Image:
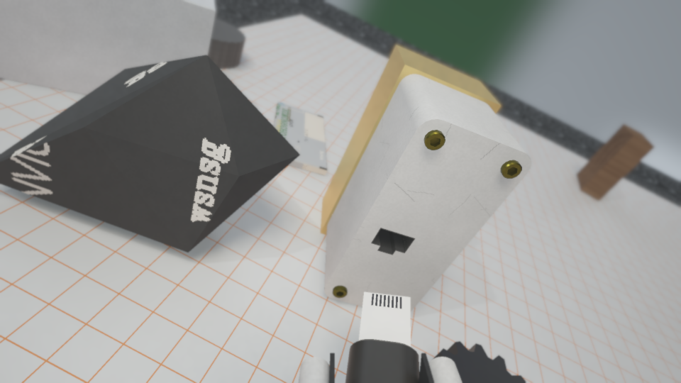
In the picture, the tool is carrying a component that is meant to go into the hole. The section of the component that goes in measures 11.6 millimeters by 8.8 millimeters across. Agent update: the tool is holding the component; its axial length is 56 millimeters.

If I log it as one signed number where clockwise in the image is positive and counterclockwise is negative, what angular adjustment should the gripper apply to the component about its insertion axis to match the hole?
22°

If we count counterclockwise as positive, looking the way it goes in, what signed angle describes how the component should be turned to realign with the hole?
-22°

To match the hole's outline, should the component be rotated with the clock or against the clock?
with

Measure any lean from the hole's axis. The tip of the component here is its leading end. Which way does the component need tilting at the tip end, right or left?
Left

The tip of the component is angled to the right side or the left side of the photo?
It is angled to the right side.

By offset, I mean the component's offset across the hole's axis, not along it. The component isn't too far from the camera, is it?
No, it isn't.

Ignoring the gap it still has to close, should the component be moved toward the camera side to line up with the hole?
No

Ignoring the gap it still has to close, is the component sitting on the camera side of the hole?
Yes

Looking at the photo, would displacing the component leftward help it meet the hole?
No
